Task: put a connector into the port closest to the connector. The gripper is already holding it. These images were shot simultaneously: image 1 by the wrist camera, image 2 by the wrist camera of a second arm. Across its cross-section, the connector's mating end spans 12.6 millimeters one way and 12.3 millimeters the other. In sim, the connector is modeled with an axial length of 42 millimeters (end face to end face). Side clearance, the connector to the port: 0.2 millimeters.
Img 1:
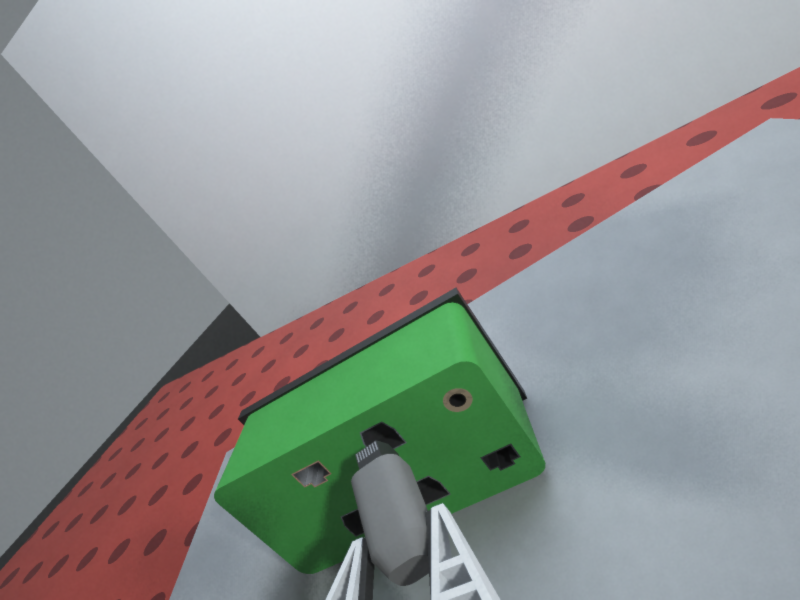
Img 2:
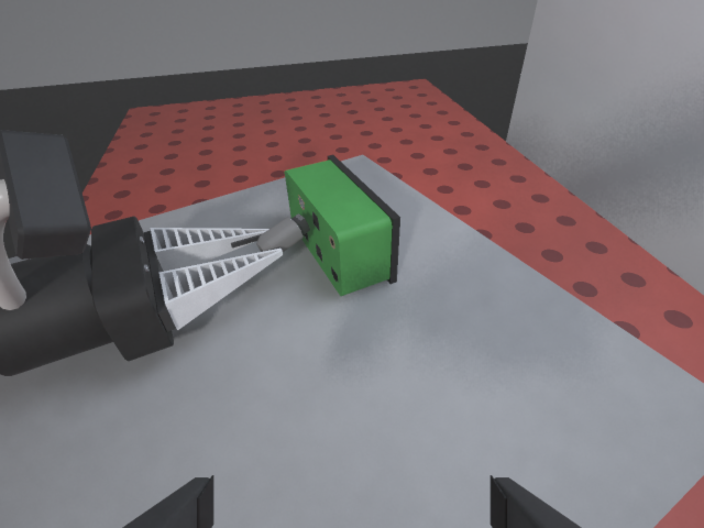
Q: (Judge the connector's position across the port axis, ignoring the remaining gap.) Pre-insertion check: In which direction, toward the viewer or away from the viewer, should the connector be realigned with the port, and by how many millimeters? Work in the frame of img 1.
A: Away from the viewer, 1.7 mm

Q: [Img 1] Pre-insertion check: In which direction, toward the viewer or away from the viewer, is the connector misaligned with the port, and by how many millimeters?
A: Toward the viewer, 1.7 mm

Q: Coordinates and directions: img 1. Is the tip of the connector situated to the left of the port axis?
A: yes

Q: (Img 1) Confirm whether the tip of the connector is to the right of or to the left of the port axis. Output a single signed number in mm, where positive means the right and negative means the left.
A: -2.0

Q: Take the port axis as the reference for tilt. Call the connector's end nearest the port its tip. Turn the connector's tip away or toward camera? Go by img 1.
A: away

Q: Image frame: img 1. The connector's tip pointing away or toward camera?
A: toward
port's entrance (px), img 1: (381, 438)
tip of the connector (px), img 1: (374, 454)
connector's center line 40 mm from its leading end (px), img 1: (411, 565)
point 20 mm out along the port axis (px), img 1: (378, 481)
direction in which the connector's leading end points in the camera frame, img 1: [-0.30, -0.50, 0.81]
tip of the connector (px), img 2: (304, 221)
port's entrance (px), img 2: (315, 220)
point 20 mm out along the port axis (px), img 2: (292, 227)
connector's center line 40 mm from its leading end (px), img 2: (263, 249)
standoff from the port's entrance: 9.8 mm
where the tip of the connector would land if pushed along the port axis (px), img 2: (315, 218)
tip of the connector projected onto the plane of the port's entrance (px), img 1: (376, 435)

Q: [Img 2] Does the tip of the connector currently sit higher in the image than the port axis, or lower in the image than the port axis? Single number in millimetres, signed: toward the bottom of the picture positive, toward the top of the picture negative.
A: -2.4

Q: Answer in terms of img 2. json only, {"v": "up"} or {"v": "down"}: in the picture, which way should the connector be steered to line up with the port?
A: {"v": "down"}

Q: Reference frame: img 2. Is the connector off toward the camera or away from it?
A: toward

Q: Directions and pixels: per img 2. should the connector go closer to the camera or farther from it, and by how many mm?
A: farther from the camera, 1.0 mm
